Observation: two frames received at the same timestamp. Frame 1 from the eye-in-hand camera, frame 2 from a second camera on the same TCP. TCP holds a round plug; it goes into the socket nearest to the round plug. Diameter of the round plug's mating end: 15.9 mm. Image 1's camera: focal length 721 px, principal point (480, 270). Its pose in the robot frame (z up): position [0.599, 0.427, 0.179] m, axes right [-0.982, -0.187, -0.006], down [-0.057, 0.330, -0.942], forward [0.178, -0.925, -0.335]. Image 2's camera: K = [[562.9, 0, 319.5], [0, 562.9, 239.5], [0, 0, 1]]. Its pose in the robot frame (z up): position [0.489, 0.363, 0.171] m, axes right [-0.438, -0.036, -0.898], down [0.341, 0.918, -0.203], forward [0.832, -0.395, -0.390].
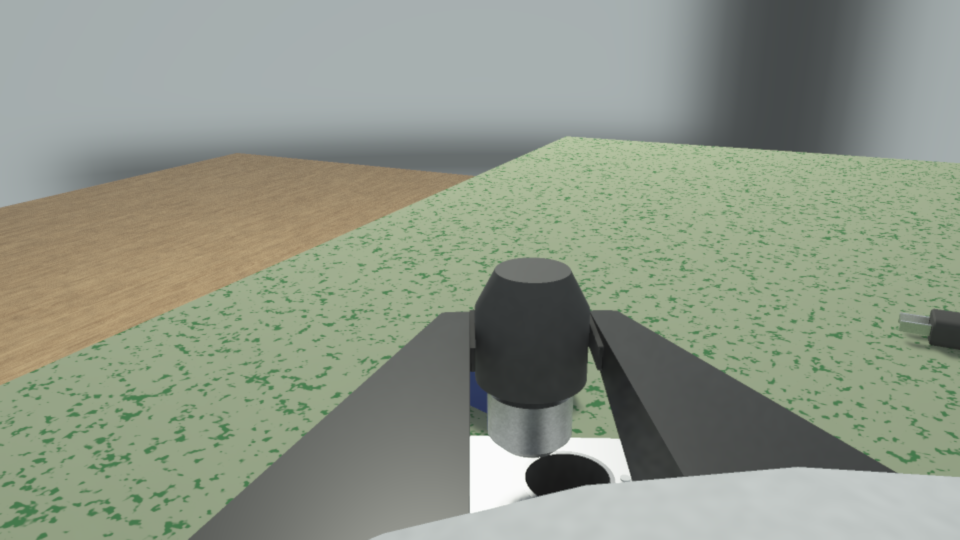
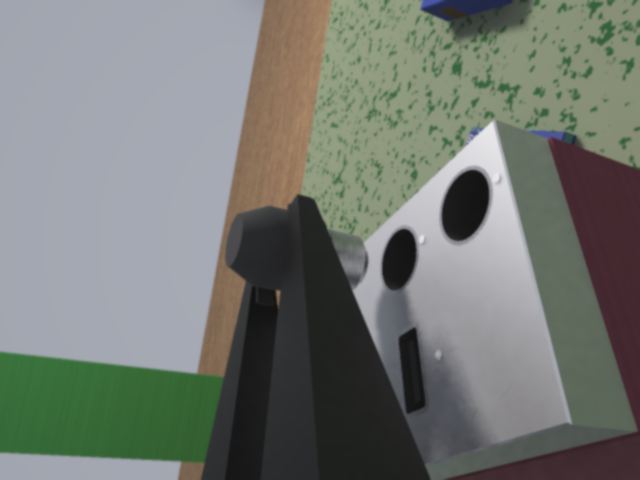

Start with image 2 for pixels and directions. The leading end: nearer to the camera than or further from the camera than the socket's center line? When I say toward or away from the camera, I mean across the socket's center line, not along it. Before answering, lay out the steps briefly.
Image 2: leading end at (357, 266), socket at (398, 259)
Image 1: leading end at (529, 441), socket at (567, 478)
Let g be the gap along the axis, d the offset away from image 2's camera, and s the offset downward in image 2
s ≈ 4.0 mm
In image 2 it looks 10.1 mm out along the axis: 0.86 g + 0.52 d - 0.01 s = 10.1
In image 1 it looks -7.4 mm across the axis (right is positive): -0.89 d - 0.46 s = -7.4
Solving: g = 8.0 mm, d = 6.2 mm
Final answer: Further
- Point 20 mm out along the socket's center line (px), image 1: (571, 386)
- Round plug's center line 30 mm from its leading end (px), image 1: (532, 294)
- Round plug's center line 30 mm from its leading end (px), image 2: (251, 243)
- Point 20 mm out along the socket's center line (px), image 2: (330, 244)
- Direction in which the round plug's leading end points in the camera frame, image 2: [0.90, 0.20, 0.39]
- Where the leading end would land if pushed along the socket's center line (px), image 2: (383, 271)
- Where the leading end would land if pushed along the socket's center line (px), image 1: (528, 477)
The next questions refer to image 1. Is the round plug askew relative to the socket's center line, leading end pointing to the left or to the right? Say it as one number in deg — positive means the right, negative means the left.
0
